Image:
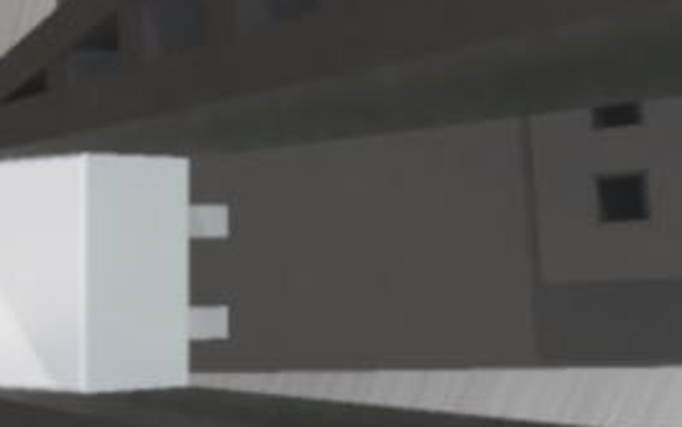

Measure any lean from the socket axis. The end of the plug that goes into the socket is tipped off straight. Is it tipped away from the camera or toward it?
toward
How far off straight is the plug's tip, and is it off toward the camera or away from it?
3°, toward the camera
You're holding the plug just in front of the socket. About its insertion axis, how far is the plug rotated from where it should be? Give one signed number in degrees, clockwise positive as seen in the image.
+2°
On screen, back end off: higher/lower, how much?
Higher, 5°
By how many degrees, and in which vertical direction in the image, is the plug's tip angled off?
5° down
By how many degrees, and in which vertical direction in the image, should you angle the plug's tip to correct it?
5° up
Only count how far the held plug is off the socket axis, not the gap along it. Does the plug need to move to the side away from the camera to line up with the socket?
No
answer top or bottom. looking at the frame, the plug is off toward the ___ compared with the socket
bottom
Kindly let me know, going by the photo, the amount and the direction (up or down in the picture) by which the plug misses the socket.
Down, 5.2 mm
